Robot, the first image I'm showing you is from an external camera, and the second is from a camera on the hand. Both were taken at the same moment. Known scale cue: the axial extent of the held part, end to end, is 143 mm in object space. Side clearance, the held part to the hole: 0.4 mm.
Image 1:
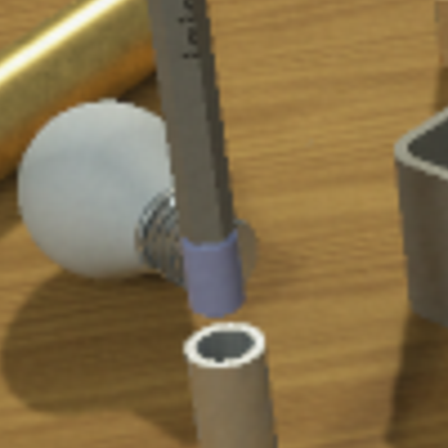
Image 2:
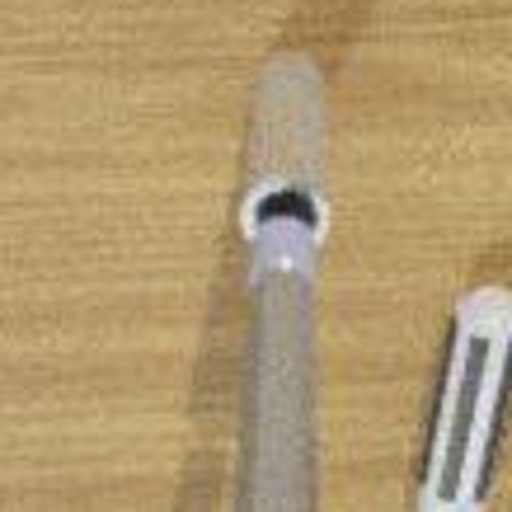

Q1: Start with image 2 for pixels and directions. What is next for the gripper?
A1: It's lined up and straight, so guide it straight in.
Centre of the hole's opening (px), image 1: [225, 345]
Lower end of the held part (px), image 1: [218, 305]
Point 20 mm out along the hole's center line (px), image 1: [211, 241]
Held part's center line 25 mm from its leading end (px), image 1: [200, 174]
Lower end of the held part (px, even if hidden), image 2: [283, 242]
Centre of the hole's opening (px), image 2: [285, 218]
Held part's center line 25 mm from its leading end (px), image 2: [280, 335]
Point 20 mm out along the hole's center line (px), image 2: [283, 286]
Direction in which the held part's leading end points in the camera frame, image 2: [0.02, -0.54, 0.84]
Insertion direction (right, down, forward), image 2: [0.02, -0.54, 0.84]
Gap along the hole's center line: 7.6 mm
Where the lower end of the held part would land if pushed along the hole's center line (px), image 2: [284, 217]
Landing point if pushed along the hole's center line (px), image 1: [223, 344]
